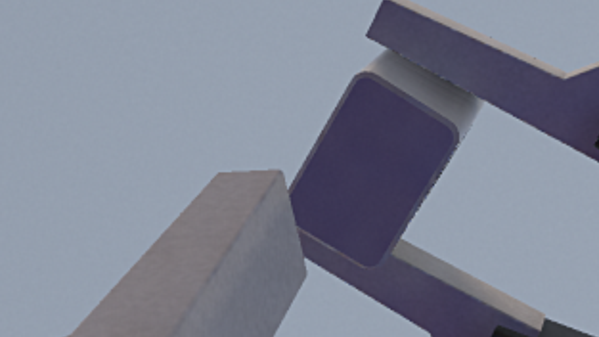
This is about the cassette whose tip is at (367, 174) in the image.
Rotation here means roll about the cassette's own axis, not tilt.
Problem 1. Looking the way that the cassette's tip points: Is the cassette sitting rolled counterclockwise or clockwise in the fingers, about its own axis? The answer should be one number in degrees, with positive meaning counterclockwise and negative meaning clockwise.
+4
